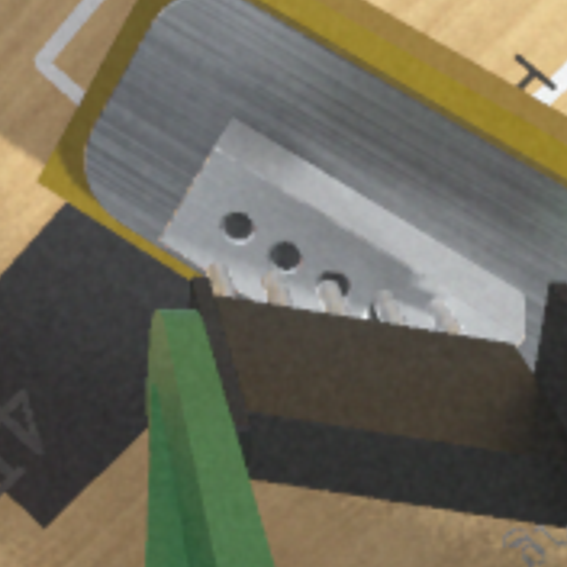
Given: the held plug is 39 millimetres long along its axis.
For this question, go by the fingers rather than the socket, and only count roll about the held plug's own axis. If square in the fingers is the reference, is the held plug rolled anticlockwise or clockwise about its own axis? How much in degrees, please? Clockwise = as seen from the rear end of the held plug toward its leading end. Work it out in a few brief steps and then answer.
Across its leading end, its midline runs from (206, 269) to (446, 309)
Square in the fingers, that would run from (203, 288) to (451, 291)
So it's rolled about 10° clockwise
So: clockwise, 10°
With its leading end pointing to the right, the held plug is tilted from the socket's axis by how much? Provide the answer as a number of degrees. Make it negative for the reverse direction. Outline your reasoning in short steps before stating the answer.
Leading end at (327, 289)
30 mm back along its center line: (385, 422)
If it were straight, that would be at (297, 391)
The difference has a component of 94.5 px to the right
At about 8.77 px/mm, that's 94.5 / 8.77 = 10.8 mm
Its rear end leans asin(10.8 / 30) = 21° that way, so its leading end points to the left
So: -21
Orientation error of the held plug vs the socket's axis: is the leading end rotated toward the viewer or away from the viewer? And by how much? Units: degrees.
toward, 2°
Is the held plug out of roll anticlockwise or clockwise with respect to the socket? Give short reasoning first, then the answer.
Across its leading end, its midline runs from (206, 269) to (446, 309)
Matched to the socket, that would run from (218, 241) to (433, 336)
So it's rolled about 15° anticlockwise
So: anticlockwise
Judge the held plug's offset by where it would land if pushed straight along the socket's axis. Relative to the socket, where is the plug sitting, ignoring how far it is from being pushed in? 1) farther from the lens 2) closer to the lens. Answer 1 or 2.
2
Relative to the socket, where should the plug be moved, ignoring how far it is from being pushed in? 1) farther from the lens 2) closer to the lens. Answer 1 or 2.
1
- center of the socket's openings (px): (333, 287)
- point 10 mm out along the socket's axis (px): (324, 316)
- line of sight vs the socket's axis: 25°
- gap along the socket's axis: 6.5 mm
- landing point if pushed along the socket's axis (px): (332, 271)
